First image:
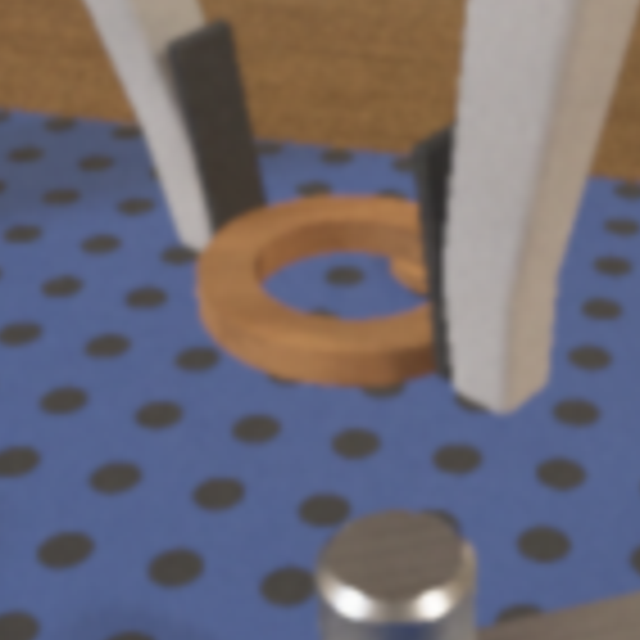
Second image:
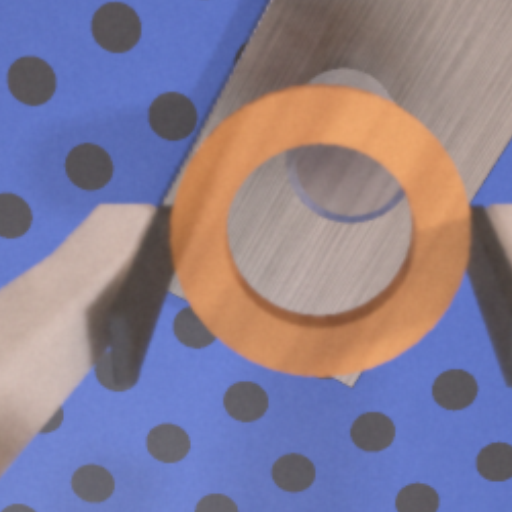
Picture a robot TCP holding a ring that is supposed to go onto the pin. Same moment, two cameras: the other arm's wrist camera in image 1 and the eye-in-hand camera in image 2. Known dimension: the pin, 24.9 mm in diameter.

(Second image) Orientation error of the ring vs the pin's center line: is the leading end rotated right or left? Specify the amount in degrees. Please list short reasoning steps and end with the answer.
Leading end at (319, 228)
10 mm back along its center line: (322, 247)
If it were straight, that would be at (319, 249)
The difference has a component of 2.2 px right
At about 7.72 px/mm, that's 2.2 / 7.72 = 0.3 mm
Its tail end leans asin(0.3 / 10) = 2° that way, so its leading end points left
So: 2 deg left

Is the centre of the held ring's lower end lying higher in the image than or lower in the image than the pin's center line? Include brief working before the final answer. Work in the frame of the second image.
Leading end at (319, 228), pin at (351, 162)
Gap along the axis ≈ 43.4 mm
Pushed straight on, it lands at (317, 165)
Its miss has a component of 3.8 px down in the image
Scale that way ≈ 5.24 px/mm
Offset = 3.8 / 5.24 = 0.7 mm
So: lower

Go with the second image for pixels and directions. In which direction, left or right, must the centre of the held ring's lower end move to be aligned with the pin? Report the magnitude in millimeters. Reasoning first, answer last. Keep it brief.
Leading end at (319, 228), pin at (351, 162)
Gap along the axis ≈ 43.4 mm
Pushed straight on, it lands at (317, 165)
Its miss has a component of 34.0 px left
Scale that way ≈ 5.37 px/mm
Offset = 34.0 / 5.37 = 6.3 mm
So: 6.3 mm right
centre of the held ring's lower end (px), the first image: (353, 300)
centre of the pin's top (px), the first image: (395, 554)
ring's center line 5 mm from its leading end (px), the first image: (353, 268)
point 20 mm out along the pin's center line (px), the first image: (393, 453)
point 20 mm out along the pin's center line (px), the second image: (356, 186)
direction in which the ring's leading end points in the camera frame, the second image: [0.00, -0.25, 0.97]
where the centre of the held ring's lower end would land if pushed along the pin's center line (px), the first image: (363, 537)
